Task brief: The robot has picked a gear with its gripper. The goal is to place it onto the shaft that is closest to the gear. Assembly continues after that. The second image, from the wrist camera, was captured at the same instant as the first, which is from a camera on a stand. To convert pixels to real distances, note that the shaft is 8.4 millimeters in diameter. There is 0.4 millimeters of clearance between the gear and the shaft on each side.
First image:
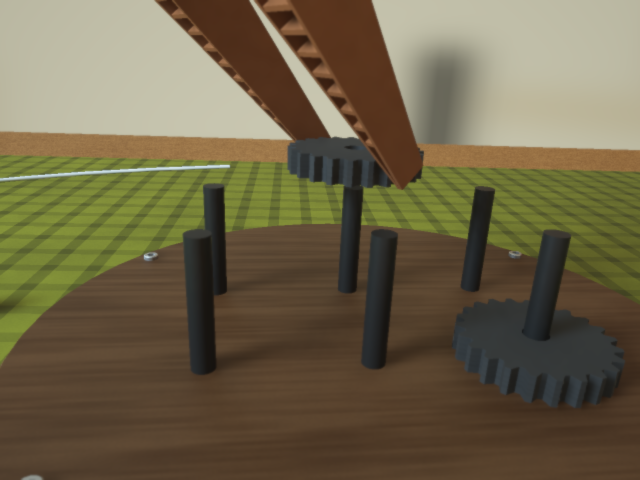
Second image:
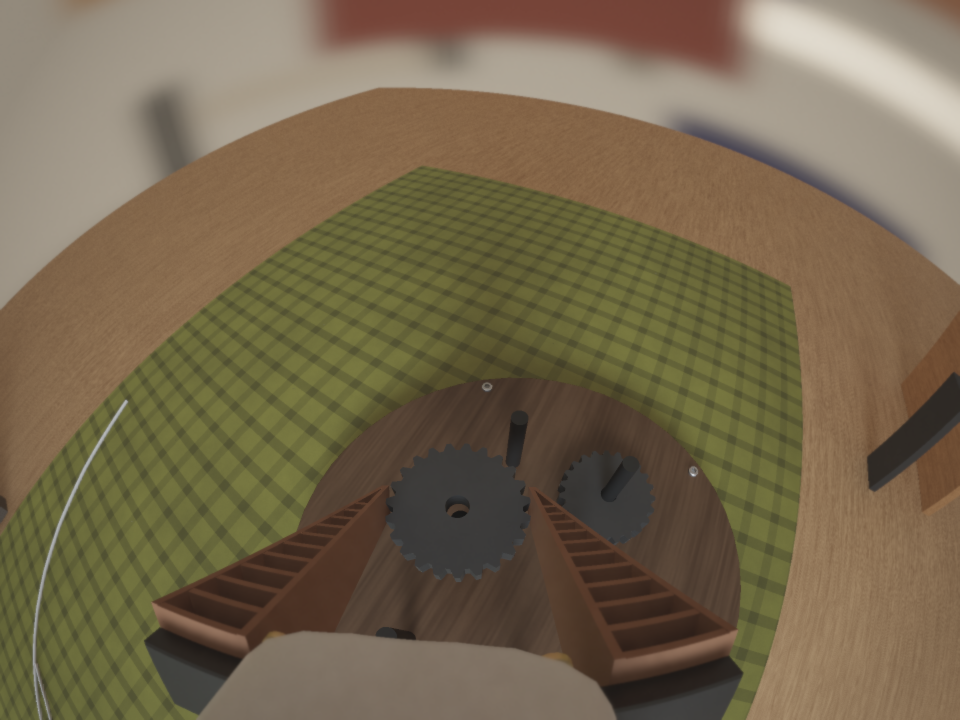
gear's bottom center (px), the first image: x=354, y=171
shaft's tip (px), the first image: x=353, y=187
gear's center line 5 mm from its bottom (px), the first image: x=354, y=158
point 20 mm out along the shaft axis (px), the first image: x=356, y=138
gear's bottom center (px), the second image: x=458, y=514
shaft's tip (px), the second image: x=460, y=519
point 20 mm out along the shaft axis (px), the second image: x=457, y=503
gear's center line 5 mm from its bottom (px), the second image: x=458, y=510
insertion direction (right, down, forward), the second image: [0.00, 0.66, 0.75]
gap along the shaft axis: 7 mm
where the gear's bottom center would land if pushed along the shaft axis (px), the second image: x=459, y=519
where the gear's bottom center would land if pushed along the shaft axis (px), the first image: x=353, y=187
